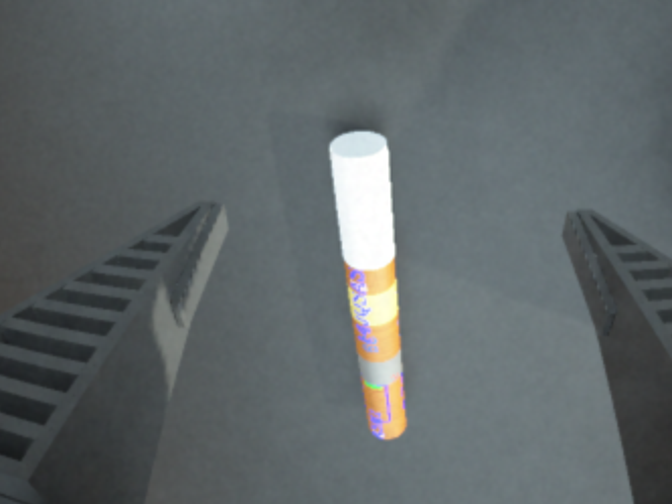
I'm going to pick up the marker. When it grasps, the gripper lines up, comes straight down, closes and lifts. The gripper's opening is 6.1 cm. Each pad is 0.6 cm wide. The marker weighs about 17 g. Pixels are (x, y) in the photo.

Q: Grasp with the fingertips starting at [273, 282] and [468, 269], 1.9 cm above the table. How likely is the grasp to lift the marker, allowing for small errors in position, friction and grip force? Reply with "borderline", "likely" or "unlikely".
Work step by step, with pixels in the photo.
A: Way in: clear.
Between the pads: nothing. They close 0.3 cm short of it.
Answer: unlikely
